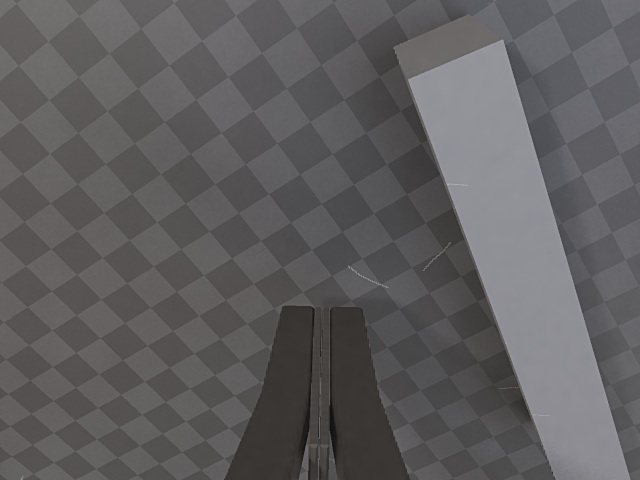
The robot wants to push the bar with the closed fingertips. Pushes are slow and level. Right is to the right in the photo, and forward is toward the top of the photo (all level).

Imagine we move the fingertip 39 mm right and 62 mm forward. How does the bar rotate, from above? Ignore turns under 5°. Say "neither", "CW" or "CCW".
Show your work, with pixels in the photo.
The push goes from (321, 323) to (525, 58).
In the photo, it goes mostly up.
The center of mass is at (522, 285). Projected to the push's height, it's at (527, 294).
The push's line passes left of the center of mass.
Pushing up, left of the center of mass, turns it clockwise.
Answer: CW
